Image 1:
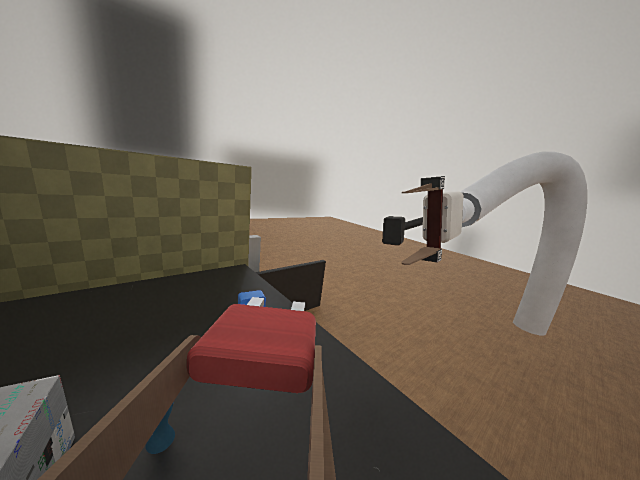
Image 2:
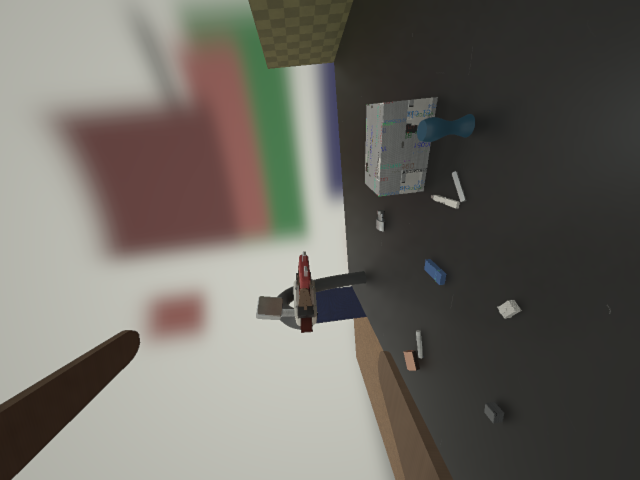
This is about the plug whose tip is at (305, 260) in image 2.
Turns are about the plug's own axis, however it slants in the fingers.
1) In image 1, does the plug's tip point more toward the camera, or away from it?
Away

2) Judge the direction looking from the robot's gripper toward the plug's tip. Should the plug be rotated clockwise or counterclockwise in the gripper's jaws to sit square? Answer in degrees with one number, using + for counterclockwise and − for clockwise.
2

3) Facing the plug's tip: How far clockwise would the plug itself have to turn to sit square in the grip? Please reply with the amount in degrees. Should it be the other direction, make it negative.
2

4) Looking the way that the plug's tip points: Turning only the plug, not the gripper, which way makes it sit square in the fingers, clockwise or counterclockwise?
Counterclockwise

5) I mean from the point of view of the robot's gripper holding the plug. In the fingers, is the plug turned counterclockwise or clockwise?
Clockwise
